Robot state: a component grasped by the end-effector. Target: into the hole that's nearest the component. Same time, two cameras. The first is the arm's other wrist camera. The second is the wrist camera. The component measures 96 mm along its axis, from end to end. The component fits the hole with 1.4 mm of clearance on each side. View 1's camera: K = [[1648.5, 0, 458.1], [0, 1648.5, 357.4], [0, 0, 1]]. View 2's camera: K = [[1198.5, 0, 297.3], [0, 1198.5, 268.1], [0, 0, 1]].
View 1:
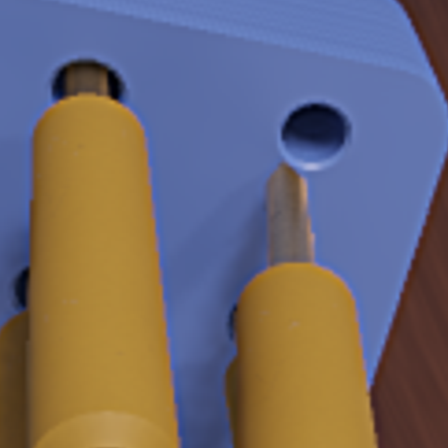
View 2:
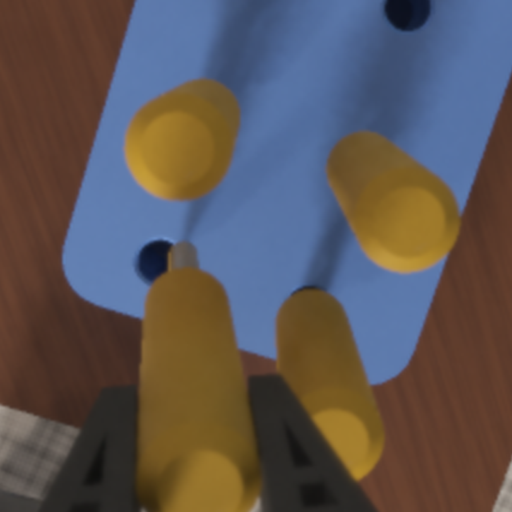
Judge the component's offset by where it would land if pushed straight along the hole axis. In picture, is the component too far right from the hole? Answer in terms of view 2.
Yes

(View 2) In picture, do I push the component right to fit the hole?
No

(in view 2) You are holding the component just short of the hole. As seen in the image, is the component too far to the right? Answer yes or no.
Yes

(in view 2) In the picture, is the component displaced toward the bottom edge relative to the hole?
No

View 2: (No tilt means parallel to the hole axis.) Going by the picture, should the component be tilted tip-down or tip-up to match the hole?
tip-down

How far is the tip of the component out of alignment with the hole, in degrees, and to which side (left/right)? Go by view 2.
4 degrees, left

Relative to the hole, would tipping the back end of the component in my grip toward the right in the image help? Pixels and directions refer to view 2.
No

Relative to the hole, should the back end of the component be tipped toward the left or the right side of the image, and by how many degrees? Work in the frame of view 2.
Toward the left side, 4 degrees
